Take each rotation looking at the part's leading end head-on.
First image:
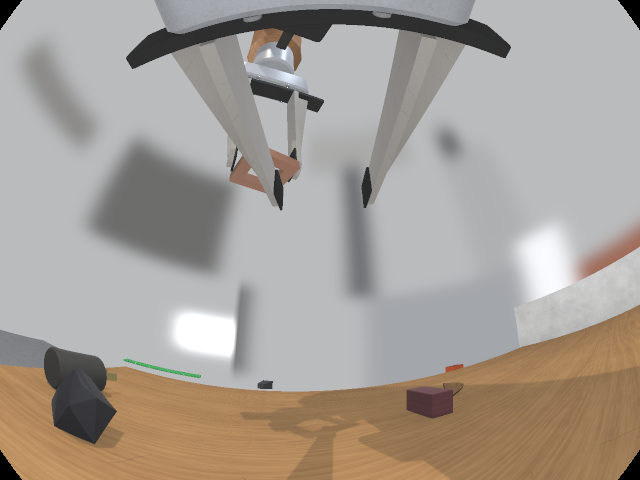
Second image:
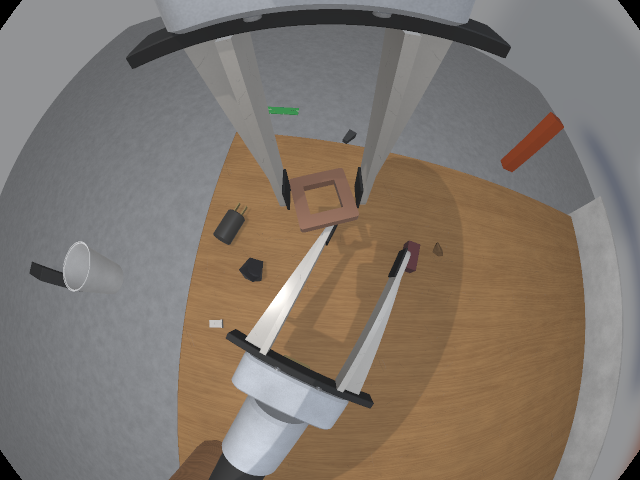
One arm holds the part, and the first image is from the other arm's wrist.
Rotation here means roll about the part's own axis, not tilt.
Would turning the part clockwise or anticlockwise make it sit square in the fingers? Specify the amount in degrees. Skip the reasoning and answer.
13° anticlockwise

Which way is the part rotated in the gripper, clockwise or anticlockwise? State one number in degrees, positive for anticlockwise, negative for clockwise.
-13
